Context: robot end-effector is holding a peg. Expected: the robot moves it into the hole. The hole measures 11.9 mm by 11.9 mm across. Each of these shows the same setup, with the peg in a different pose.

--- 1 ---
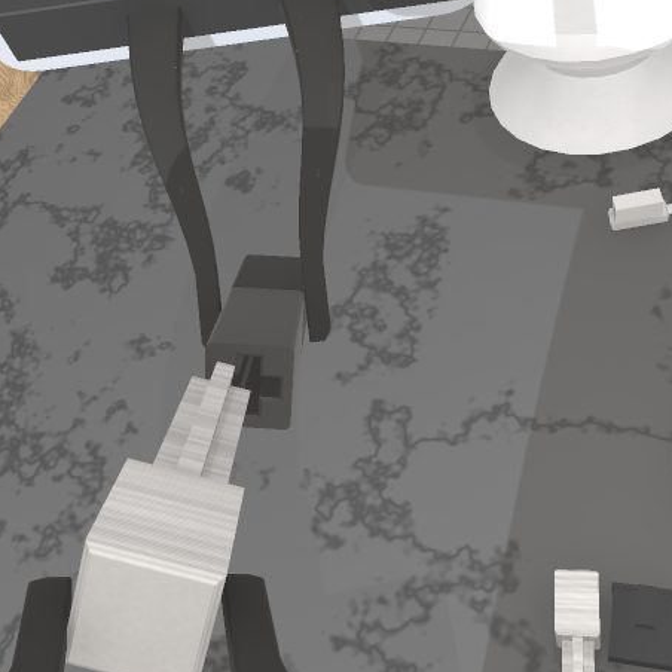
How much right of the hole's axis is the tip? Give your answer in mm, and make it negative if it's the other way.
-4.9
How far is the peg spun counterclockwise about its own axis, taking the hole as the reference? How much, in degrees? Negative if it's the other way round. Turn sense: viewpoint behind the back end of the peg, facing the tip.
-11
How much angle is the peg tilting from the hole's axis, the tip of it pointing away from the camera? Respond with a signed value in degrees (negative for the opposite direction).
+3
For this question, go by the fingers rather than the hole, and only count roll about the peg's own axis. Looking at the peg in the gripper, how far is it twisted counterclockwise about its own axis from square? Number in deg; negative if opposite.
-12
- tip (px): (219,390)
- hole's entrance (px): (248,386)
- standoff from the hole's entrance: 3.2 mm

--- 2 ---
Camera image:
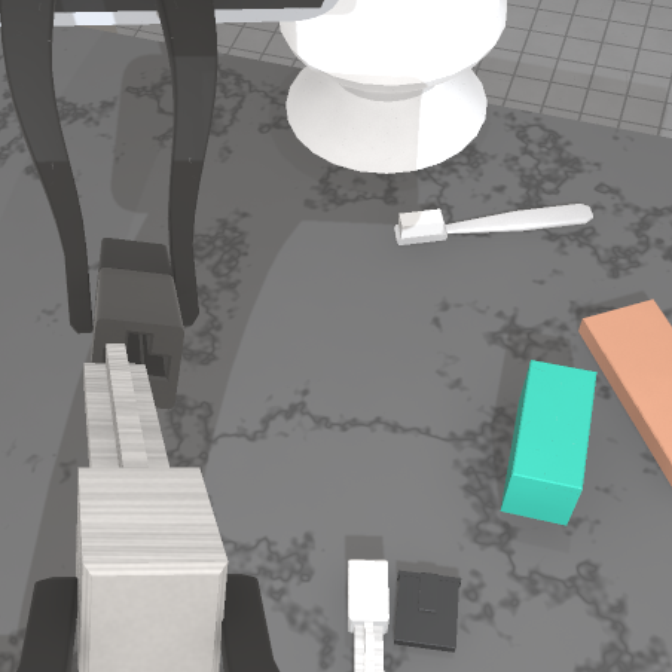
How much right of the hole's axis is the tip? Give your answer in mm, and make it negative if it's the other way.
-4.1
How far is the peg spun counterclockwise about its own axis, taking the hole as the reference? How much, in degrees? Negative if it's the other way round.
+4
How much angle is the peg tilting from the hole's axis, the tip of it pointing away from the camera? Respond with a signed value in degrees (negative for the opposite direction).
0
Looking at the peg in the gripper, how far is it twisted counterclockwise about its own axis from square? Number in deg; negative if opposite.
-3
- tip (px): (114,371)
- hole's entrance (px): (136,364)
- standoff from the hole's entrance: 3.9 mm
